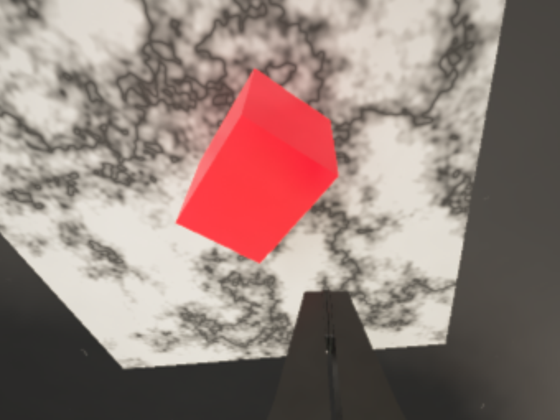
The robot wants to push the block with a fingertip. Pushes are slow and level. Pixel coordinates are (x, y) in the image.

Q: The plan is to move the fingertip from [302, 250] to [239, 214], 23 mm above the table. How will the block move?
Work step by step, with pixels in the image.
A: In the image, it goes mostly left.
The center of mass is at [257, 168].
The push's line passes below the center of mass.
Pushing left, below the center of mass, turns it clockwise.
Answer: It slides, and turns clockwise by about 25° (seen from above).
